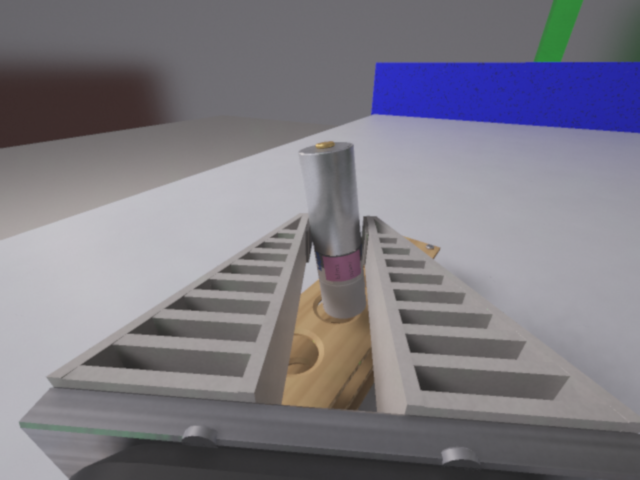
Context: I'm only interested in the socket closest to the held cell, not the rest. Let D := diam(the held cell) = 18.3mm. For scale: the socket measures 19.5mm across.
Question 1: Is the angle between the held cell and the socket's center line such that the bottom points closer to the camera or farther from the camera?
closer
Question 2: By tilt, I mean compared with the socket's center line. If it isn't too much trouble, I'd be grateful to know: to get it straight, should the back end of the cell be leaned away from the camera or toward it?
Toward
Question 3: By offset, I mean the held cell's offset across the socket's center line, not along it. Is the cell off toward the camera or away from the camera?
toward the camera
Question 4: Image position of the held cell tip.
[344, 304]
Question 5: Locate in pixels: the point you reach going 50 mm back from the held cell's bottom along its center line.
[330, 191]
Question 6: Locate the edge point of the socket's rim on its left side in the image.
[317, 304]
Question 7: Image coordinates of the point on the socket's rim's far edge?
[338, 293]
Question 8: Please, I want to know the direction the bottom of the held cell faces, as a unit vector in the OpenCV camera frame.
[0.13, 0.89, 0.44]
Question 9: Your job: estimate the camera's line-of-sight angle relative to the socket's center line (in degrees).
47°
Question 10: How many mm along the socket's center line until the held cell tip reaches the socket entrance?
11.0 mm
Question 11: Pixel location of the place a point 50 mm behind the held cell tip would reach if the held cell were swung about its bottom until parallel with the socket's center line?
[352, 193]
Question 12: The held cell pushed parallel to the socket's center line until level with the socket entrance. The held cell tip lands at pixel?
[343, 323]
